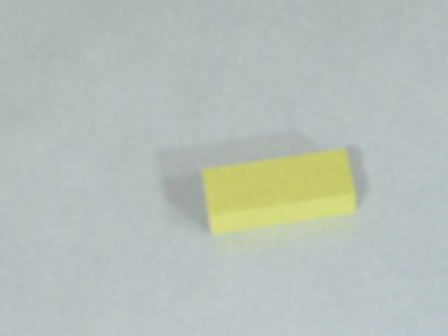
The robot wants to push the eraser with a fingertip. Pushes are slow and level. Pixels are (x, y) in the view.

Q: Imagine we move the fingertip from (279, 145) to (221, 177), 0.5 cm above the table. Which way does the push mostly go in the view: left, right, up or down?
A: left

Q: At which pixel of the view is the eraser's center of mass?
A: (278, 190)

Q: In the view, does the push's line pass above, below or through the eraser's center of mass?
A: Above it

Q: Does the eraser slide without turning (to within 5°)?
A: No
